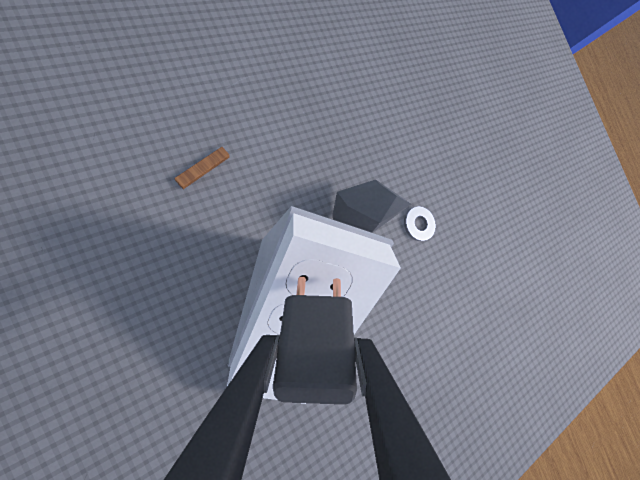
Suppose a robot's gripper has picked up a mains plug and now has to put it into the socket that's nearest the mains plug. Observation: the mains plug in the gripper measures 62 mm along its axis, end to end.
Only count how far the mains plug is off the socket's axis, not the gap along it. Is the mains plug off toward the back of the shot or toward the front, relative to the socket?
Toward the front
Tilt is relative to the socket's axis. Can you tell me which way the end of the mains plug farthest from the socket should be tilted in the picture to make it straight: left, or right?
Right
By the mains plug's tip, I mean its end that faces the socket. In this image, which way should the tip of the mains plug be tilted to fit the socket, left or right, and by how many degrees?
Left, 7 degrees
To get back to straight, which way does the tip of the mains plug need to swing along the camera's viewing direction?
Away from the camera
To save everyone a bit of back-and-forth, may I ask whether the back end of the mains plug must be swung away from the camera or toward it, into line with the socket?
Toward
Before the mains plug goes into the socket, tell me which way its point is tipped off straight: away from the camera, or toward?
Toward
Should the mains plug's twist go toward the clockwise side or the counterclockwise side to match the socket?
clockwise
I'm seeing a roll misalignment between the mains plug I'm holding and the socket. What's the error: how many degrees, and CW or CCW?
21° CCW
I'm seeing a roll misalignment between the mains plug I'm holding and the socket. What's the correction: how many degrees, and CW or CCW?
21° CW
